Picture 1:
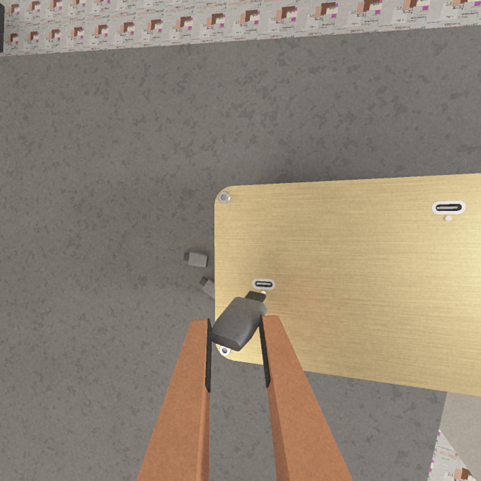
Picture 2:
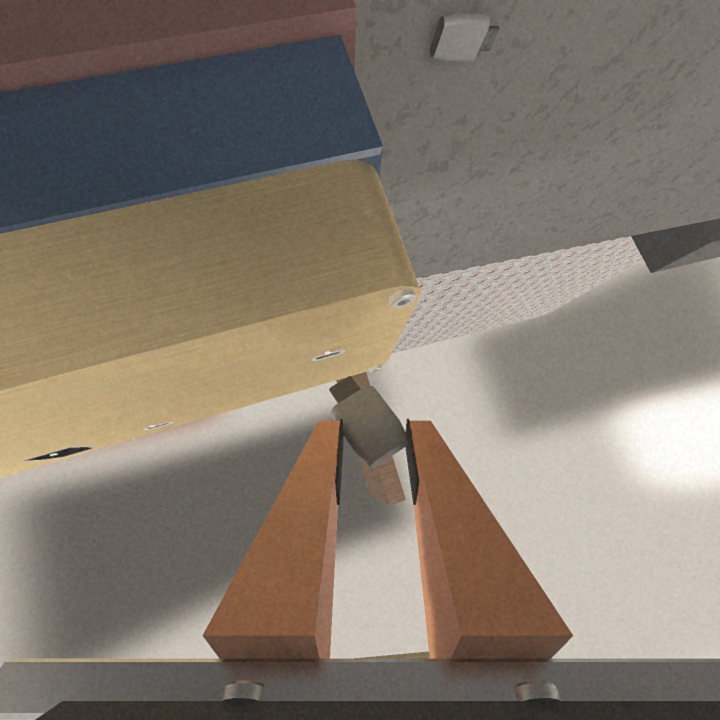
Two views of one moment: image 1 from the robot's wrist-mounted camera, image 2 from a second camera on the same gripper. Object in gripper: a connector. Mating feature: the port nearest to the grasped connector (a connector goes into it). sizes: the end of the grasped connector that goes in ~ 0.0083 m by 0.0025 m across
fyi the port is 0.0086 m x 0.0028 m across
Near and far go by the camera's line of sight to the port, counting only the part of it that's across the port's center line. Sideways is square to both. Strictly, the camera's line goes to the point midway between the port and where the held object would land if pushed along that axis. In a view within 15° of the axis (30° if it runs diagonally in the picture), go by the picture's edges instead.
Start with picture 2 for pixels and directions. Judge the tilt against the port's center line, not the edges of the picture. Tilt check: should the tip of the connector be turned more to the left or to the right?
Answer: right
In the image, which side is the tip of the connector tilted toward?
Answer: Left
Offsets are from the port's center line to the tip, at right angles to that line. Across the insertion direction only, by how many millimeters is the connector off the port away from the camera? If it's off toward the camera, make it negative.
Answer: -1.9 mm
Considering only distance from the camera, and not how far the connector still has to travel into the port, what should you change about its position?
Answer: Move it farther from the camera
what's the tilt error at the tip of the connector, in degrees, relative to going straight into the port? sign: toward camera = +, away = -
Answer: -22°
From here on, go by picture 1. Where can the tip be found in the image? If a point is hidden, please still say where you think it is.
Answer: [257, 294]
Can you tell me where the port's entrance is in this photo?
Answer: [263, 284]
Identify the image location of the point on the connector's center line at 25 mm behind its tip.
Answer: [226, 338]
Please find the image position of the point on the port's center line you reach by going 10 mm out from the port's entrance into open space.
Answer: [260, 289]
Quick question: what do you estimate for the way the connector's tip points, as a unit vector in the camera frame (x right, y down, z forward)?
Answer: [0.47, -0.42, 0.78]
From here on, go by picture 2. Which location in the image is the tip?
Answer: [340, 383]
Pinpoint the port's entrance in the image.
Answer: [328, 355]
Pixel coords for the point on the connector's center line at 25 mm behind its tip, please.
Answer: [386, 448]
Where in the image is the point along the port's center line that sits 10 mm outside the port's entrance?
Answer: [337, 385]
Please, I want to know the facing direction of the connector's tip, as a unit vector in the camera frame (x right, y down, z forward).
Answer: [-0.53, -0.67, 0.52]
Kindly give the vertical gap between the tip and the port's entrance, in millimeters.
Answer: 10.0 mm
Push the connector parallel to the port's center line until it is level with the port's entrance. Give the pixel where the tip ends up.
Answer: [331, 352]
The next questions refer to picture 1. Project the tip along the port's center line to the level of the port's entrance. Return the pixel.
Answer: [261, 288]
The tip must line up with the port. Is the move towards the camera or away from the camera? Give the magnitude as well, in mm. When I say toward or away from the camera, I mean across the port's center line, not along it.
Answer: Towards, 2.2 mm
